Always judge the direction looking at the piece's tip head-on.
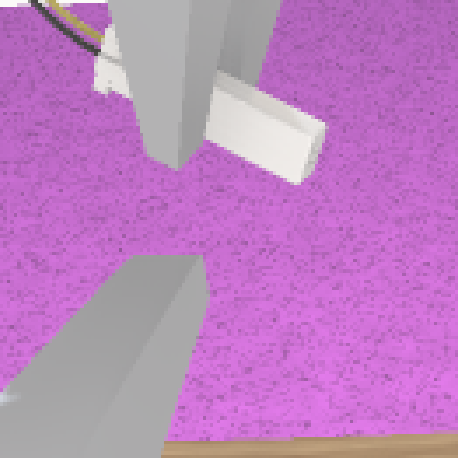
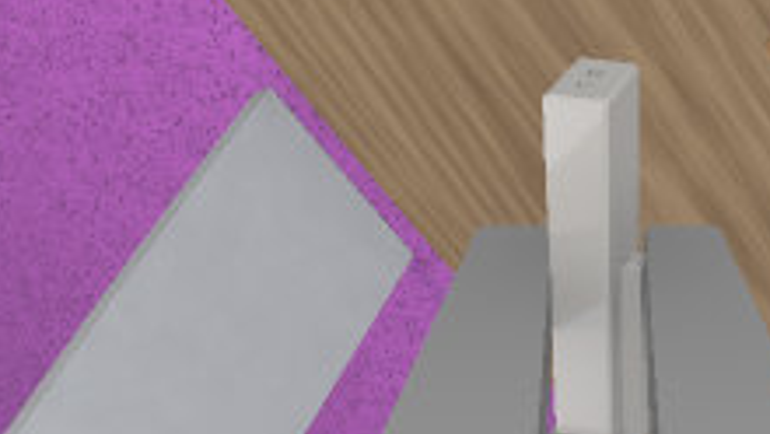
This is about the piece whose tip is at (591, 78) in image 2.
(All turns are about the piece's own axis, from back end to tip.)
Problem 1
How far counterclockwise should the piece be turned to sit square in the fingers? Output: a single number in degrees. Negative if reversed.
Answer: 19
